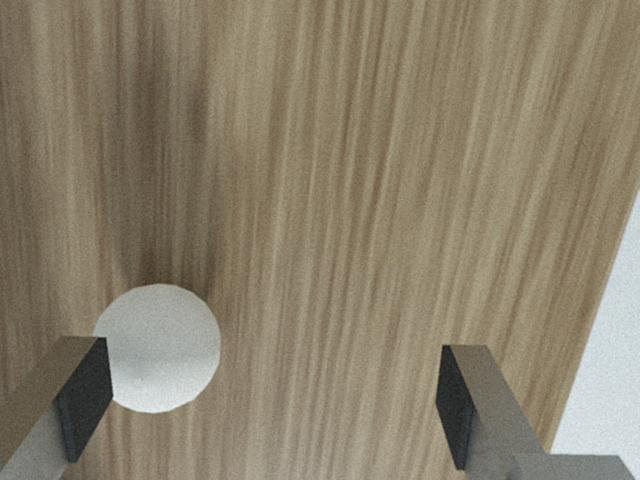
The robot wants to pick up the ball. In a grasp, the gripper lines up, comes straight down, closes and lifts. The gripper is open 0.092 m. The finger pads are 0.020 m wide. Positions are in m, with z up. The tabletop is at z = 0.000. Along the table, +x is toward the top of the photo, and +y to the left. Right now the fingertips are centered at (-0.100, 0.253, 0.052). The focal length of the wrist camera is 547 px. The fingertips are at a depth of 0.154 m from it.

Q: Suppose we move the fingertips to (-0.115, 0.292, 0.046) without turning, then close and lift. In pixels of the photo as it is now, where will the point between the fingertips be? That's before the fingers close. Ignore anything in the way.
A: (147, 401)

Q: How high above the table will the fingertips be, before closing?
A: 0.046 m

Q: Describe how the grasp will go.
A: The fingers miss it, and close on air.
